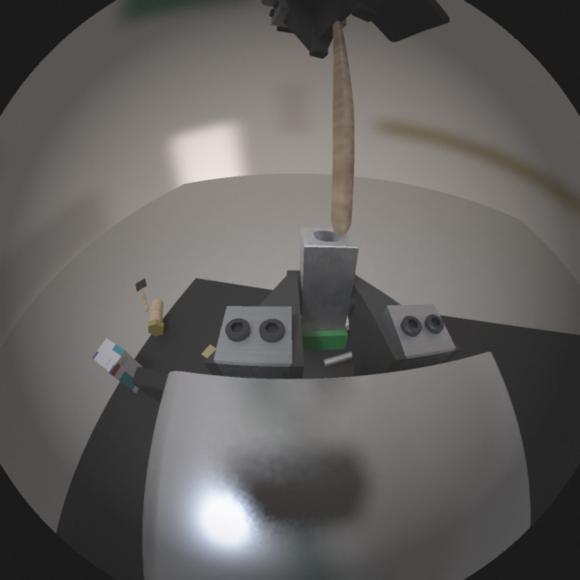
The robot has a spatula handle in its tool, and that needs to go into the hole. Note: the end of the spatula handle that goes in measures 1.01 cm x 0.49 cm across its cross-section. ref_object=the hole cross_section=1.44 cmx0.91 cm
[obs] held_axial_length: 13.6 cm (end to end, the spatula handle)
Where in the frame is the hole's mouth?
(326, 235)

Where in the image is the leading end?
(339, 233)

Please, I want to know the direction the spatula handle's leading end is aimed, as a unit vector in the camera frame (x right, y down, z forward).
[0.00, 0.89, 0.46]

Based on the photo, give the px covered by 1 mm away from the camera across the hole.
0.7

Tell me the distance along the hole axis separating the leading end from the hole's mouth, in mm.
1.0

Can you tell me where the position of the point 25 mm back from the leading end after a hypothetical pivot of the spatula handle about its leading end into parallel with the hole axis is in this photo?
(344, 166)

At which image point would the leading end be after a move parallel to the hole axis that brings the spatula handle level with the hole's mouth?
(339, 235)

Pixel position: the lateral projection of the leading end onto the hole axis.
(326, 233)

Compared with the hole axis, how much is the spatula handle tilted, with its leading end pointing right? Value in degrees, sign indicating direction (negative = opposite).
1

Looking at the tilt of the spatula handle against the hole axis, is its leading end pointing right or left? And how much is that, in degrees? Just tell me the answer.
1° right

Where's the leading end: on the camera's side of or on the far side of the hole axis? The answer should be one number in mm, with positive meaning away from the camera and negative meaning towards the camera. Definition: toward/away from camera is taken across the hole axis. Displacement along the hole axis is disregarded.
1.9

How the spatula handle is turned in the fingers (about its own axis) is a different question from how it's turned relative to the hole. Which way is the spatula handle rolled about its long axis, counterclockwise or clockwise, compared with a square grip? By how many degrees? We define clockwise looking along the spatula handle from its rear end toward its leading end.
0°

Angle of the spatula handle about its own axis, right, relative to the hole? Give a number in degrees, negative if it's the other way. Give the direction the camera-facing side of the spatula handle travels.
19

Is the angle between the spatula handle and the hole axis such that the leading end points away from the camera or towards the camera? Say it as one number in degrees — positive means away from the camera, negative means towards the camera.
-4

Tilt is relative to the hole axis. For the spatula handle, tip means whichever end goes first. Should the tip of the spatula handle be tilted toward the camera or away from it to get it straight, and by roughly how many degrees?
Away from the camera, 4°

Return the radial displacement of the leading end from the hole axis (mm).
5.3
